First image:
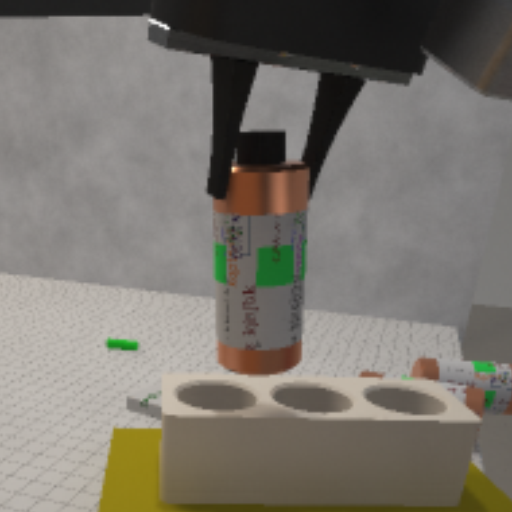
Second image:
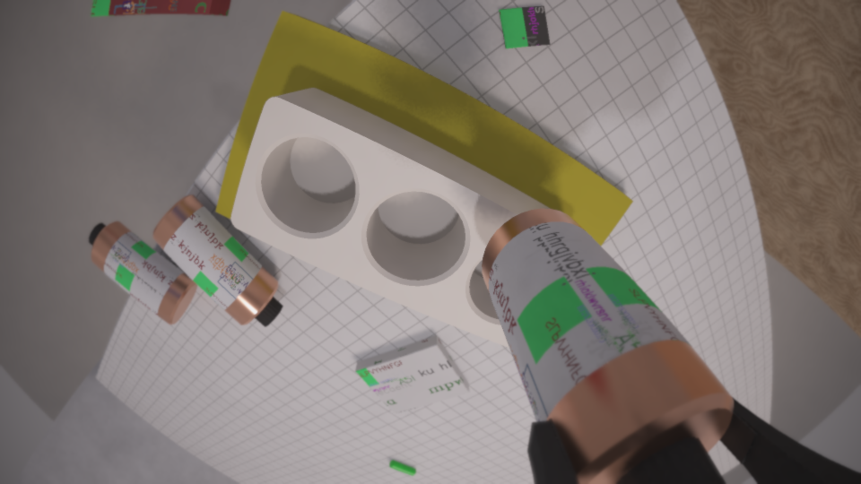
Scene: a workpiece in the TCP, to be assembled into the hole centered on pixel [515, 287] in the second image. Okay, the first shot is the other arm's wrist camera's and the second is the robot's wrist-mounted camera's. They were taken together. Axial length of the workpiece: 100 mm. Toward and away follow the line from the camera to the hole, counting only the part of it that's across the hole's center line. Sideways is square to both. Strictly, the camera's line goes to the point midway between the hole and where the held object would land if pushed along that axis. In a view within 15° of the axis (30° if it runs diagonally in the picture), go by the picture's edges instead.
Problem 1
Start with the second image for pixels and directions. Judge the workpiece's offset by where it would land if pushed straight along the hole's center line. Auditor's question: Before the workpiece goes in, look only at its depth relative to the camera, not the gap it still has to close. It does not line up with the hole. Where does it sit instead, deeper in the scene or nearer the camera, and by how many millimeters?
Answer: Nearer the camera, 29.9 mm
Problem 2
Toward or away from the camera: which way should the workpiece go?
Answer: Away from the camera
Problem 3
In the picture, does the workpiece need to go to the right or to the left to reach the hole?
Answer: It needs to go to the left.
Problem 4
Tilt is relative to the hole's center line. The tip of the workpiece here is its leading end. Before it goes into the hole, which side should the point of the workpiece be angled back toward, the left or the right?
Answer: It should be angled back toward the right.
